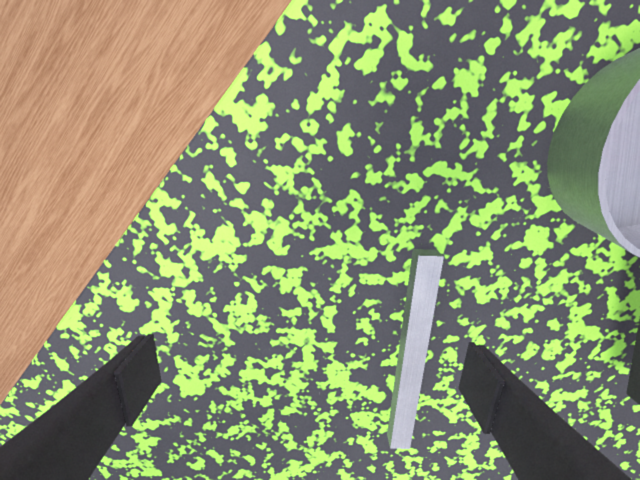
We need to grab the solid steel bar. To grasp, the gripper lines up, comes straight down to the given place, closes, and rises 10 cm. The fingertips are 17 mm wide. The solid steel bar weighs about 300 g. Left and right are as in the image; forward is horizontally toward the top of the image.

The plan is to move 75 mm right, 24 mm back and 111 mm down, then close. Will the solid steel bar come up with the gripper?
No

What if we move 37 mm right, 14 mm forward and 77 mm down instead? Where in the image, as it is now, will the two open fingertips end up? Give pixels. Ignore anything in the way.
(303, 231) and (470, 237)

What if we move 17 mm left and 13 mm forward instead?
(85, 318) and (406, 326)

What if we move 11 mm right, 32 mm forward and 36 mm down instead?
(223, 215) and (459, 223)

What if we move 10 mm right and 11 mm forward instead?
(189, 325) and (506, 333)

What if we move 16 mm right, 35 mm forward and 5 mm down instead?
(206, 236) and (534, 246)

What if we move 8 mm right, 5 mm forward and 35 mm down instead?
(223, 284) and (444, 290)

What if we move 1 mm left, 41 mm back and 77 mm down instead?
(236, 323) and (388, 327)

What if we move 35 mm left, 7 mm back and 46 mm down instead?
(134, 297) and (333, 302)
